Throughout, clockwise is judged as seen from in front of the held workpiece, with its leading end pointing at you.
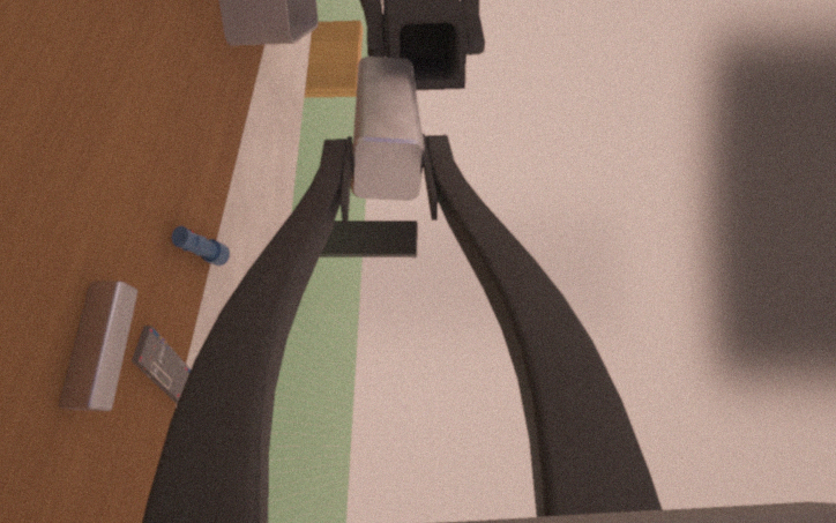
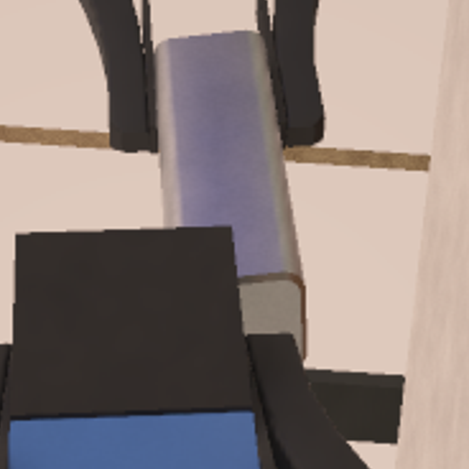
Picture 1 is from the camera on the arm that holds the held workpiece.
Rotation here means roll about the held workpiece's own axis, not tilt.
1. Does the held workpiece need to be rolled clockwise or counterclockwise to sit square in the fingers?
Clockwise
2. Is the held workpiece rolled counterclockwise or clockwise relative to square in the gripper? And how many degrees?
6° counterclockwise
